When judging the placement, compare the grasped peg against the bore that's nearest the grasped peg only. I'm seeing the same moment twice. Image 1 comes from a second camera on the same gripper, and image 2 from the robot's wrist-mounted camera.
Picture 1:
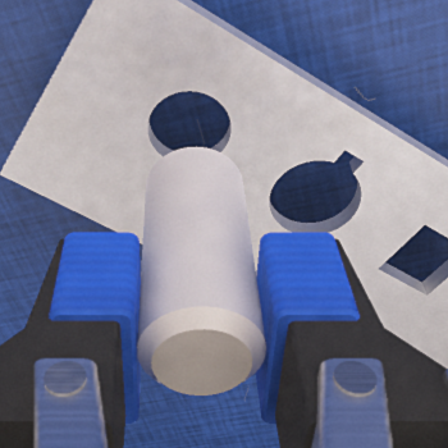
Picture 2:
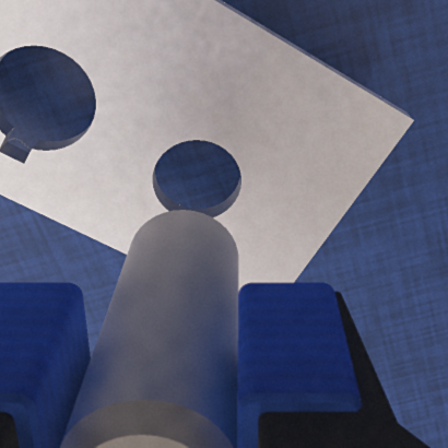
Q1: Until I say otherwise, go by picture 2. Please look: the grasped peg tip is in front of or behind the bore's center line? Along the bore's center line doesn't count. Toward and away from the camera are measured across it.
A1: Behind
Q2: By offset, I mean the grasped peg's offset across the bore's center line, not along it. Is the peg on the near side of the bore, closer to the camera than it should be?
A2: No
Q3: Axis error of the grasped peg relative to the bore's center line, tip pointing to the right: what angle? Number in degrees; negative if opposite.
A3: 2
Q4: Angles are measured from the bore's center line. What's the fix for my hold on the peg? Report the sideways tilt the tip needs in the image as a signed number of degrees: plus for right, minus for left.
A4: -2°
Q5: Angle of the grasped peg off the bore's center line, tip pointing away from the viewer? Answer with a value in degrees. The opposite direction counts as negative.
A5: 2
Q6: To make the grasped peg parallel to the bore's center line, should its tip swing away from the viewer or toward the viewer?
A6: Toward
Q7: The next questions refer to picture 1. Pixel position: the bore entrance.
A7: [189, 129]
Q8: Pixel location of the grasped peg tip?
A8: [194, 181]
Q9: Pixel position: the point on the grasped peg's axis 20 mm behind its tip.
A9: [197, 254]
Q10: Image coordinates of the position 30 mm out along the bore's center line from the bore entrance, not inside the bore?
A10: [187, 213]
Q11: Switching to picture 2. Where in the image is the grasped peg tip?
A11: [185, 252]
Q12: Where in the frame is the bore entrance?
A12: [197, 181]
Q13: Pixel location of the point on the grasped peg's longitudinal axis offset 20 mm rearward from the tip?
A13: [171, 334]
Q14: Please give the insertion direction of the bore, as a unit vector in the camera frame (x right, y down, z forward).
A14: [-0.04, -0.36, 0.93]
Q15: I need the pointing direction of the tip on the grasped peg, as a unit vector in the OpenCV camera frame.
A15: [-0.01, -0.33, 0.94]
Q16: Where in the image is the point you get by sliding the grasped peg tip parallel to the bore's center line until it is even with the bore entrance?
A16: [191, 189]
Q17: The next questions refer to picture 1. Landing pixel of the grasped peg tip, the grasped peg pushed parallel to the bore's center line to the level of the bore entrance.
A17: [195, 122]
